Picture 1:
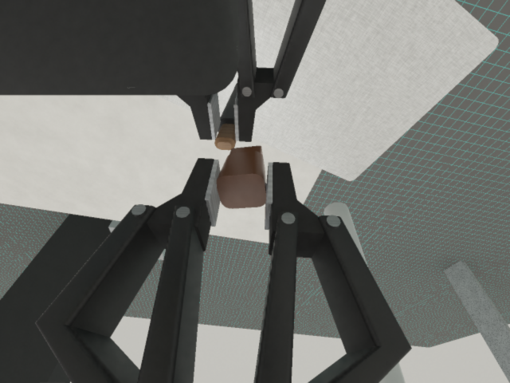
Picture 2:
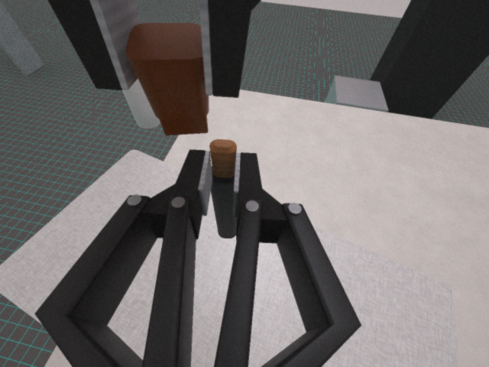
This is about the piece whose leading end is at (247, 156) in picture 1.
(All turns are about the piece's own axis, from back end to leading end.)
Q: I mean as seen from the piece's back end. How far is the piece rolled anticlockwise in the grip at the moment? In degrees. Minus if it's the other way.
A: 10
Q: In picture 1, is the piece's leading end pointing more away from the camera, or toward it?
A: Away
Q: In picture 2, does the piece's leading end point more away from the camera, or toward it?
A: Away
